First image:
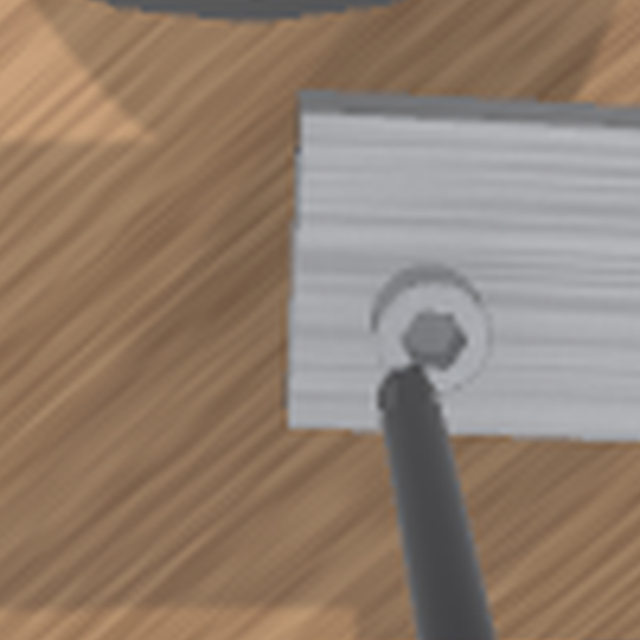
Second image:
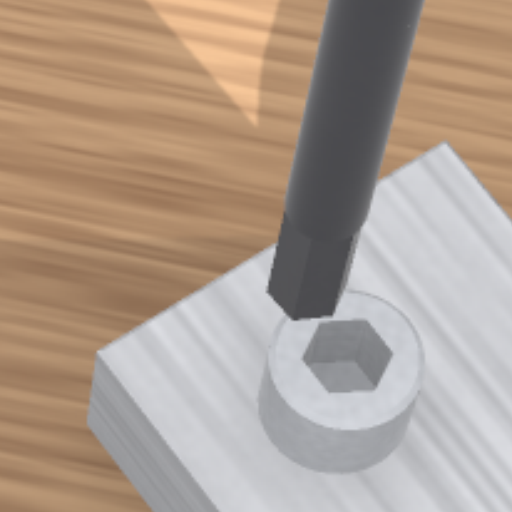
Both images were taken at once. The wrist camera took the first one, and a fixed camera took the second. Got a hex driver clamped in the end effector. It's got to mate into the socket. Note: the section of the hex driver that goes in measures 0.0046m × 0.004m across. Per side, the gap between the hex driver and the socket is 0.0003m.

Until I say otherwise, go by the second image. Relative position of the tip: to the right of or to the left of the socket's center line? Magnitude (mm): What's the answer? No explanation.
3.2 mm left
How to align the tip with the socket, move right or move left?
Right
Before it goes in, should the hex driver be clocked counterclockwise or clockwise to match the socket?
clockwise
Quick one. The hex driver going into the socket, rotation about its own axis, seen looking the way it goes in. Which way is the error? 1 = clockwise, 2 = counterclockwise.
2
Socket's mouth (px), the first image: (433, 340)
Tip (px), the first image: (406, 390)
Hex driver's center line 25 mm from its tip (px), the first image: (427, 493)
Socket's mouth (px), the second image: (347, 356)
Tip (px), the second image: (306, 289)
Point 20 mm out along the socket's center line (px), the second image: (392, 189)
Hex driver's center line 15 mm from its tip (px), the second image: (337, 159)
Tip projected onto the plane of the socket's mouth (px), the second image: (293, 344)
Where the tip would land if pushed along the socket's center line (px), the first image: (401, 366)
